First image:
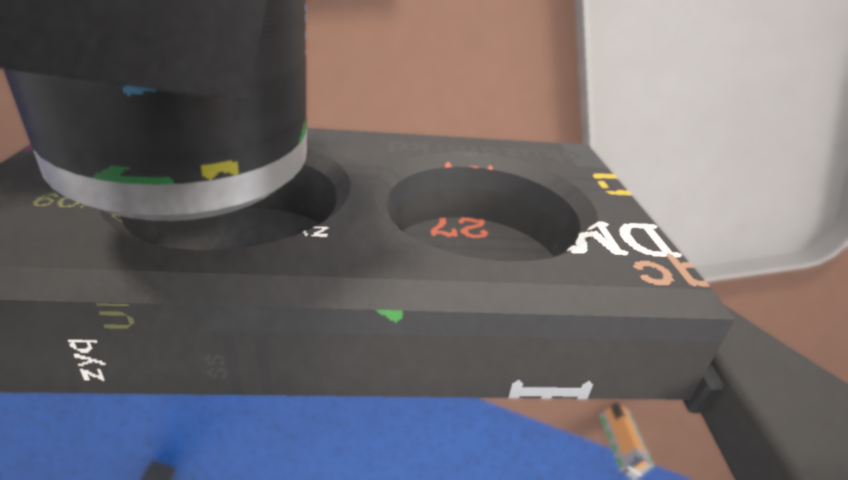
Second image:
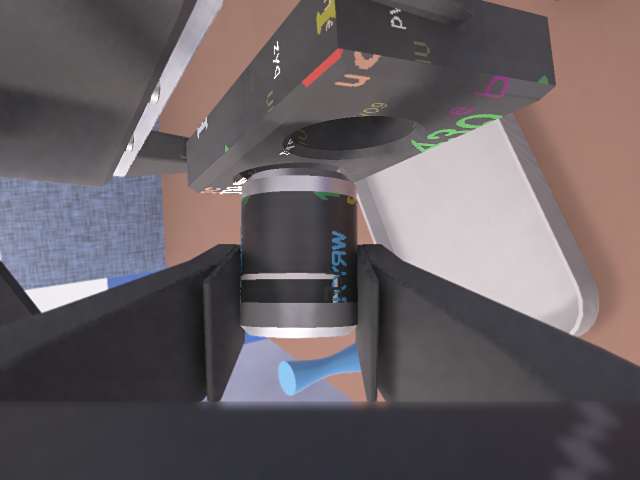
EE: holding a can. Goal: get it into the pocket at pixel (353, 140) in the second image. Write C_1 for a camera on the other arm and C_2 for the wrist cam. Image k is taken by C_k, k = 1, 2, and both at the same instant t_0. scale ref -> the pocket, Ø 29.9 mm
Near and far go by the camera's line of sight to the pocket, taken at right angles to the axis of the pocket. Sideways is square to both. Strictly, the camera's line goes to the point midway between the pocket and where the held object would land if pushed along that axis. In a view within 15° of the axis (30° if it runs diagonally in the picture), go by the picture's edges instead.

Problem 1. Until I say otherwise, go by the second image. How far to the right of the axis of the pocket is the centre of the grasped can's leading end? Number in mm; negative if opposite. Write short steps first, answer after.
Leading end at (299, 179), pocket at (353, 140)
Gap along the axis ≈ 9.9 mm
Pushed straight in, it lands at (296, 136)
Its miss has a component of 56.4 px left
Scale that way ≈ 4.32 px/mm
Offset = 56.4 / 4.32 = 13.1 mm
So: -13.1
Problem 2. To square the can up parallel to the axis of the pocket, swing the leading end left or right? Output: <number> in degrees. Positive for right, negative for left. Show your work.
Leading end at (299, 179)
30 mm back along its center line: (299, 314)
If it were straight, that would be at (308, 314)
The difference has a component of 10.0 px left
At about 4.6 px/mm, that's 10.0 / 4.6 = 2.2 mm
Its rear end leans asin(2.2 / 30) = 4° that way, so its leading end points right
So: -4
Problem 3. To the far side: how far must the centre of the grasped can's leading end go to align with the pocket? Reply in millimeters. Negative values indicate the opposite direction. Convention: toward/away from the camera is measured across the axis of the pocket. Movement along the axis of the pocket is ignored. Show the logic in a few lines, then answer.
The second image: leading end at (299, 179), pocket at (353, 140)
The first image: leading end at (187, 164), pocket at (233, 184)
Let g be the gap along the axis, d the offset away from the second image's camera, and s the offset to the right in the second image
s ≈ -13.0 mm
In the second image it looks 7.3 mm out along the axis: 0.96 g + 0.28 d + 0.01 s = 7.3
In the first image it looks -4.4 mm across the axis (right is positive): 0.98 d - 0.19 s = -4.4
Solving: g = 9.8 mm, d = -7.0 mm
So: 7.0
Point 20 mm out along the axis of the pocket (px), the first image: (213, 39)
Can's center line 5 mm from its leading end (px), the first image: (180, 122)
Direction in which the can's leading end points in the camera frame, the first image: [-0.13, 0.80, 0.59]
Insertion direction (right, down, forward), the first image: [-0.09, 0.83, 0.54]
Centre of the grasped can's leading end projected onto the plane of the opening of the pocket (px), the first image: (201, 240)
